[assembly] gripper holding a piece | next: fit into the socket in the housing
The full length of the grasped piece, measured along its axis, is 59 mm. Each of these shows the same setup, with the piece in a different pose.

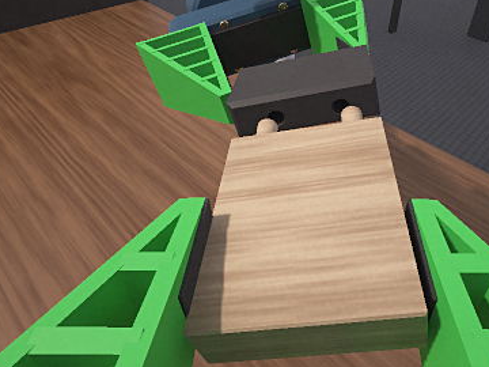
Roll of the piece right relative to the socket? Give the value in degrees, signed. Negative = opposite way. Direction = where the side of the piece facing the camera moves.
2
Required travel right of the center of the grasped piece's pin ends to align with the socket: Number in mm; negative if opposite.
-0.3
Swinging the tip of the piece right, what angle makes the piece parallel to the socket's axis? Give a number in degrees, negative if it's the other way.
1
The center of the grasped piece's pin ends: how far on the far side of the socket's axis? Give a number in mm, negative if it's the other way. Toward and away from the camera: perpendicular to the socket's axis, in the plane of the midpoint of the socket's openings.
-14.1
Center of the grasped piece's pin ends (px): (309, 119)
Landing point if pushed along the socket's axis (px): (311, 77)
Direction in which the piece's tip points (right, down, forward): [0.00, -0.61, 0.79]
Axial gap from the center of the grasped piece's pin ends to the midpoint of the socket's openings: 27.4 mm

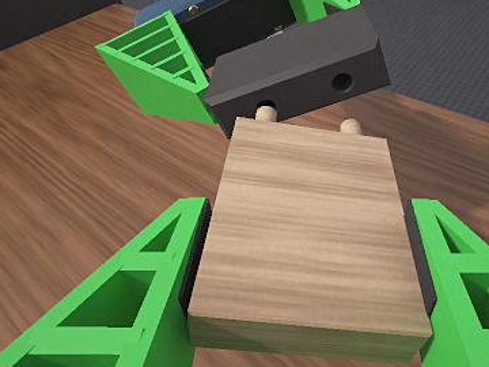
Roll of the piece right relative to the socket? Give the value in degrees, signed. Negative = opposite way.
31
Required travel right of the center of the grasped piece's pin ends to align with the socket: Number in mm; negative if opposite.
-0.7
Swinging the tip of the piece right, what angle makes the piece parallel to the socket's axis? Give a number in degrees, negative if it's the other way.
-4
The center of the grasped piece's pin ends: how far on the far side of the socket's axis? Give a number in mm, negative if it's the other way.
2.4
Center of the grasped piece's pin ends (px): (309, 119)
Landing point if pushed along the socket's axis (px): (307, 102)
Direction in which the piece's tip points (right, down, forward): [0.00, -0.61, 0.79]
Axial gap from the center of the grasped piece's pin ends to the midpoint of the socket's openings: 8.7 mm

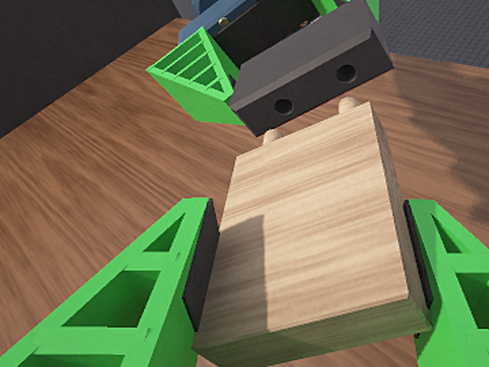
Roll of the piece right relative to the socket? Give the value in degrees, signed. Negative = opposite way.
4
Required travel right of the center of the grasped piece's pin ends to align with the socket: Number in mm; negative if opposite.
1.1
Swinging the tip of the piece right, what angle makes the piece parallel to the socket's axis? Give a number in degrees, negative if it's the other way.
0
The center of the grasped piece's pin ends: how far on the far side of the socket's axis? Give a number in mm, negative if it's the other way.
-1.9
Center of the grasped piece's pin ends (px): (310, 120)
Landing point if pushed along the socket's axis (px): (310, 85)
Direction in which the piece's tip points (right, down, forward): [0.01, -0.60, 0.80]
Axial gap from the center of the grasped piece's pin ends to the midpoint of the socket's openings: 18.4 mm

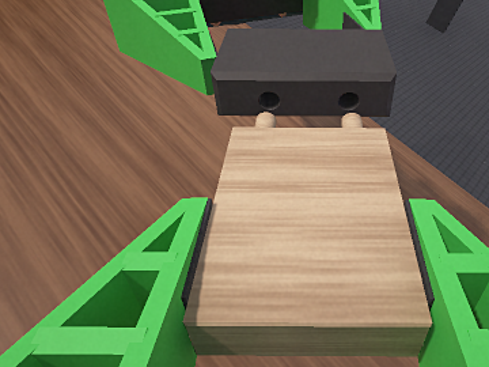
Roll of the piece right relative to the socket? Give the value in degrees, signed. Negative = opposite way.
0
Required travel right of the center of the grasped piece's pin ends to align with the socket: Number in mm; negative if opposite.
0.0
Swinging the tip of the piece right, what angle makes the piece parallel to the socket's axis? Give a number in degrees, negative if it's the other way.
0
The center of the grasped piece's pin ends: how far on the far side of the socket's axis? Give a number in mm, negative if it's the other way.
0.0
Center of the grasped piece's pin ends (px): (308, 119)
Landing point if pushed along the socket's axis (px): (309, 101)
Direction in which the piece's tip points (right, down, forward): [0.00, -0.61, 0.79]
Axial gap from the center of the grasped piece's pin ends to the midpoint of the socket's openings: 9.0 mm

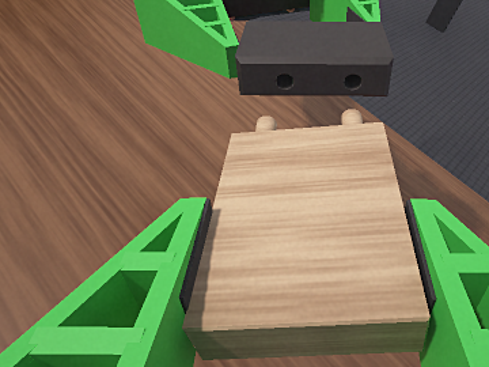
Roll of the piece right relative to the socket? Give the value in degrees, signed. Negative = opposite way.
-6
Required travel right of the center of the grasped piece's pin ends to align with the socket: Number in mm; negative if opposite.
3.2
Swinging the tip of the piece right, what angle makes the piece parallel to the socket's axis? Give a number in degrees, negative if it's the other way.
0
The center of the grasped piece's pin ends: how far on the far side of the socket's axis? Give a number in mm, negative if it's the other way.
-5.9
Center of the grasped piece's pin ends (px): (308, 119)
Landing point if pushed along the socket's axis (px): (309, 67)
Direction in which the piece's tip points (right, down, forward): [0.00, -0.61, 0.79]
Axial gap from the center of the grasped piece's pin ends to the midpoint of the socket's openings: 29.3 mm

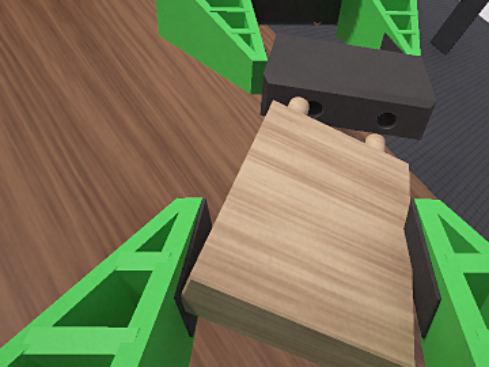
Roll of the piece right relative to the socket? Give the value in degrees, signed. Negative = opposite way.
16
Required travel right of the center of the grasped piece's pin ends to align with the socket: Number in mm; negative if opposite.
3.5
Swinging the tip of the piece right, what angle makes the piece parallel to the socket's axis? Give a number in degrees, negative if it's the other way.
-6
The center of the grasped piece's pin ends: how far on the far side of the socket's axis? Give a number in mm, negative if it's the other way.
-6.7
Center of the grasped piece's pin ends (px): (338, 122)
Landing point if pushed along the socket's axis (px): (338, 97)
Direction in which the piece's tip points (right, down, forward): [0.18, -0.58, 0.79]
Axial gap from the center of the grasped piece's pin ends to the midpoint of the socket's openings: 12.8 mm

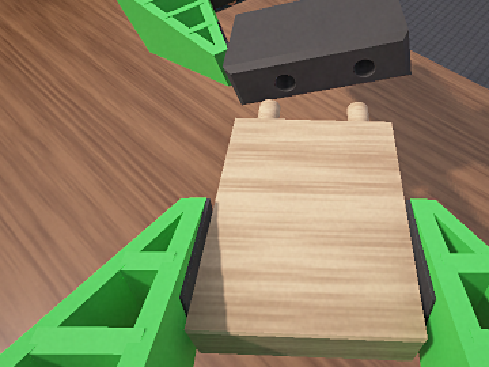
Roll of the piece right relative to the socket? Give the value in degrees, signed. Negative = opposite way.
14
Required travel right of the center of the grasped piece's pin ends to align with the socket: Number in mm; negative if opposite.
3.2
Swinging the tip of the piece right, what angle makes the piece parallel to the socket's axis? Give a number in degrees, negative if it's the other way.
-2
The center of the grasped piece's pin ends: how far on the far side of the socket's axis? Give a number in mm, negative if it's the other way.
0.5
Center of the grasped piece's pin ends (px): (313, 106)
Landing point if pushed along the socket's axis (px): (313, 77)
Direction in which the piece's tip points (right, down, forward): [0.03, -0.70, 0.71]
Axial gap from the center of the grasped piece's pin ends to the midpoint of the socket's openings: 12.5 mm

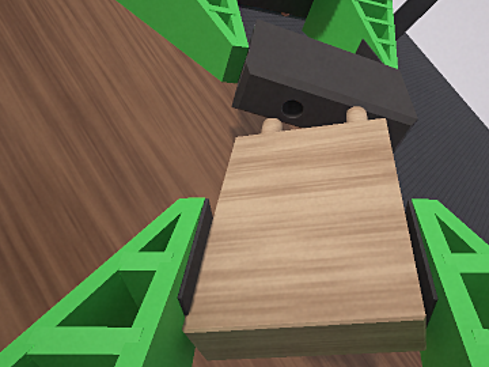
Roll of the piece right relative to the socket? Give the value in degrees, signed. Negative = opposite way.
-32
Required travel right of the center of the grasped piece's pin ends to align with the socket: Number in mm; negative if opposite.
4.6
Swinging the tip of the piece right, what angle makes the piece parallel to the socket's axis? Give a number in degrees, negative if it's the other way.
-2
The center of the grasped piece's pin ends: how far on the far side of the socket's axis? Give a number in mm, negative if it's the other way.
-4.8
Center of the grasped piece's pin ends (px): (313, 119)
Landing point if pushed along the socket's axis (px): (313, 108)
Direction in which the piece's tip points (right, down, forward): [0.03, -0.61, 0.79]
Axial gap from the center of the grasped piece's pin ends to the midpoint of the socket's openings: 4.9 mm
